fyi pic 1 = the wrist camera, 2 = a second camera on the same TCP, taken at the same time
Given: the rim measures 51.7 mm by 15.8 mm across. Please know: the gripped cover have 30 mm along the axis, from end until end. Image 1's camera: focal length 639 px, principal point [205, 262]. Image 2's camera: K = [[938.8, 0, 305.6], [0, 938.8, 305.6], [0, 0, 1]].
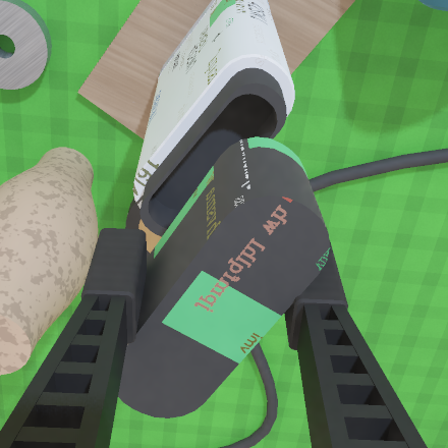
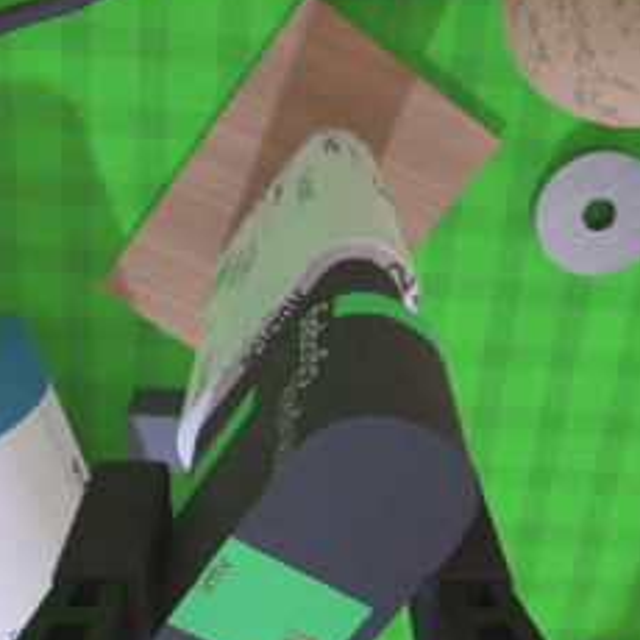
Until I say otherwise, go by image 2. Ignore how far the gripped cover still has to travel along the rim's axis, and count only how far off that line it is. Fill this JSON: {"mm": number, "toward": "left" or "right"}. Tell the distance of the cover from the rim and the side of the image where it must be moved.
{"mm": 1, "toward": "right"}
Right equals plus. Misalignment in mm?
-1 mm
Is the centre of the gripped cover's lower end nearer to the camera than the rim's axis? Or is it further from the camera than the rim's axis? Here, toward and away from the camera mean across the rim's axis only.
nearer
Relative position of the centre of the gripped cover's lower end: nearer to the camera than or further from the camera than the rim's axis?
nearer
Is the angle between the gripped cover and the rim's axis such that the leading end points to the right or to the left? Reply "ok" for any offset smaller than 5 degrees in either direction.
ok
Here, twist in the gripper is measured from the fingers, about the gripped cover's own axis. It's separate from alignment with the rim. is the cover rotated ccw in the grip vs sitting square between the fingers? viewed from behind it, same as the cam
no
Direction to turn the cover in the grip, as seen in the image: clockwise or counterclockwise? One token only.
counterclockwise
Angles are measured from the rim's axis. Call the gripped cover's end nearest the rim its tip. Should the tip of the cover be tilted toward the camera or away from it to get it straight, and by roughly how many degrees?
Away from the camera, 3°
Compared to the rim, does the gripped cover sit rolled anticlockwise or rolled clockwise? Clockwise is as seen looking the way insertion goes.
anticlockwise
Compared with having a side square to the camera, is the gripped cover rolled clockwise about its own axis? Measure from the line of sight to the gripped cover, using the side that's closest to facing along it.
yes
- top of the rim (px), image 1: [209, 166]
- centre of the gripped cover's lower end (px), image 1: [211, 243]
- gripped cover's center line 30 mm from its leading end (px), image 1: [213, 317]
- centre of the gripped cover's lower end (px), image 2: [289, 461]
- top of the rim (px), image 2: [295, 407]
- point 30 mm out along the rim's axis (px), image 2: [295, 507]
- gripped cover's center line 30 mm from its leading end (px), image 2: [283, 614]
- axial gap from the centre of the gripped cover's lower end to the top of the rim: 28 mm
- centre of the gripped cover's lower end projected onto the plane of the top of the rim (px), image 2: [290, 374]
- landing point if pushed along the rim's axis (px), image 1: [211, 188]
